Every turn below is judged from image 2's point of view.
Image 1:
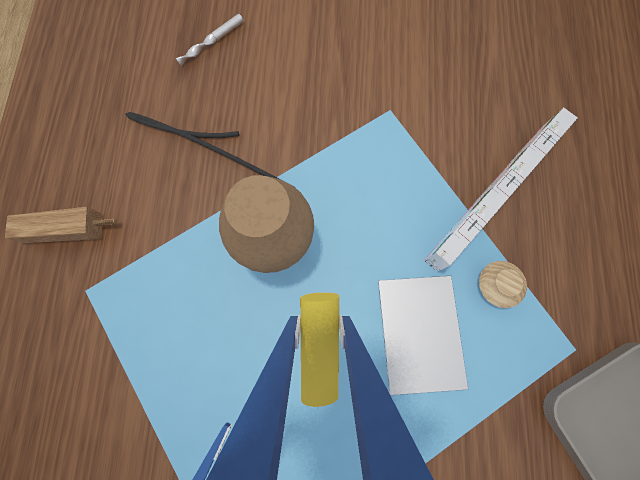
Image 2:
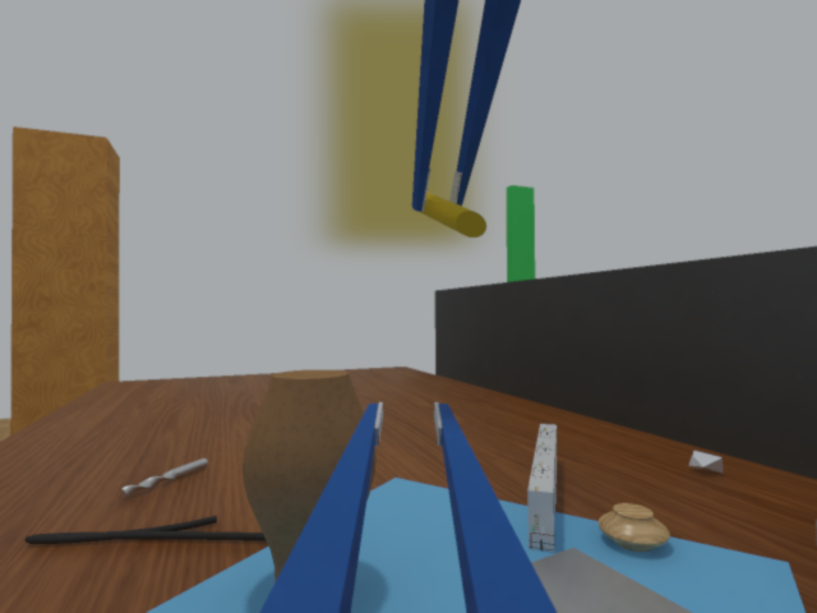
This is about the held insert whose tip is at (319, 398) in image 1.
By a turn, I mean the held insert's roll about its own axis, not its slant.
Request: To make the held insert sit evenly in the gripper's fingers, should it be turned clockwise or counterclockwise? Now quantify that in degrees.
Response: Counterclockwise, 16.1 deg
